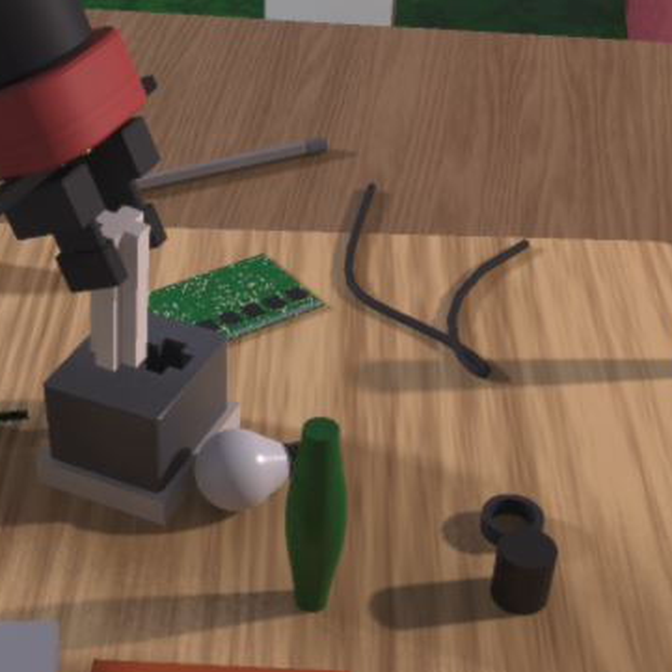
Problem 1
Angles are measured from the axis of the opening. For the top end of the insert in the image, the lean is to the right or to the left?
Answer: right
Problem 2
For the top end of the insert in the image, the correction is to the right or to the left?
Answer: left
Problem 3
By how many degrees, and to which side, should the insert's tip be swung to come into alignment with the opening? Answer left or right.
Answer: 3.2 degrees, right
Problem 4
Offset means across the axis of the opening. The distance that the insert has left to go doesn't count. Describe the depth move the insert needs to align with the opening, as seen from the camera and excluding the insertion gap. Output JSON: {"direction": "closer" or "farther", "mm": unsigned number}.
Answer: {"direction": "farther", "mm": 27.8}
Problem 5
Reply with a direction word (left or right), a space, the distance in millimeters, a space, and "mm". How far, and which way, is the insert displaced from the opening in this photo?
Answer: left 19.4 mm
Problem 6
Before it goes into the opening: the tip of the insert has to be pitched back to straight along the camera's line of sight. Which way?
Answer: Toward the lens
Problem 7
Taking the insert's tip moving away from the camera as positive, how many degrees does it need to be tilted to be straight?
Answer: -3.4°
